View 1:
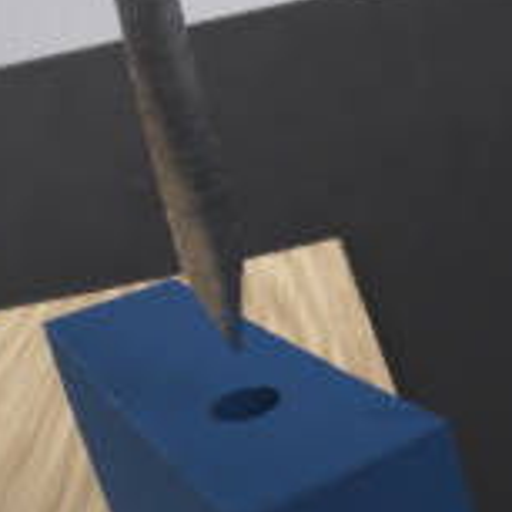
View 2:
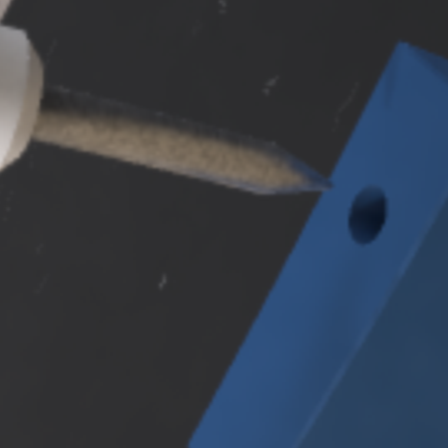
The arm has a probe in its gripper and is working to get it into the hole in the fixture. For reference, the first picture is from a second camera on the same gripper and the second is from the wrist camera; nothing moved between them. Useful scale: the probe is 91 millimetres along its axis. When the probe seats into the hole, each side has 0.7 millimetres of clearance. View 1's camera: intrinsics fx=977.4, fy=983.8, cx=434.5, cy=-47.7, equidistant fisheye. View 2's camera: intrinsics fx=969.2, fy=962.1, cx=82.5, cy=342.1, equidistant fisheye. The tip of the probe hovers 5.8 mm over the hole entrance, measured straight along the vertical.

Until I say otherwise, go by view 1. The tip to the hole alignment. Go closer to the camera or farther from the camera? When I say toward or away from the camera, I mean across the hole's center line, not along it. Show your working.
View 1: tip at (237, 350), hole at (245, 403)
View 2: tip at (331, 186), hole at (367, 214)
Let g be the gap along the axis, d the offset away from view 1's camera, and s the offset to the right in view 1
s ≈ 0.7 mm
In view 1 it looks 4.5 mm out along the axis: 0.91 g + 0.42 d = 4.5
In view 2 it looks -1.9 mm across the axis (down is positive): 0.76 d - 0.65 s = -1.9
Solving: g = 5.8 mm, d = -1.9 mm
Answer: farther

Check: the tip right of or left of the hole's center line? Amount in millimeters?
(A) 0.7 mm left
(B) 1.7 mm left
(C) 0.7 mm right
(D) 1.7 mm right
C
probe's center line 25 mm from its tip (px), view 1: (161, 62)
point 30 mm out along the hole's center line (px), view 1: (154, 72)
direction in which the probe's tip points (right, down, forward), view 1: [0.21, 0.98, 0.03]
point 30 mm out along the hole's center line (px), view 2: (109, 149)
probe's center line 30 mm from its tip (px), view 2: (57, 115)
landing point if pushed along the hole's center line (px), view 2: (375, 198)
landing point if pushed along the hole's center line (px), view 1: (256, 409)

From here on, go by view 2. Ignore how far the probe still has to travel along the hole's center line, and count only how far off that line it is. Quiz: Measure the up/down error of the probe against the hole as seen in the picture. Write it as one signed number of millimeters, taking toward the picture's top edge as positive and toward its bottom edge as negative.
+1.9 mm
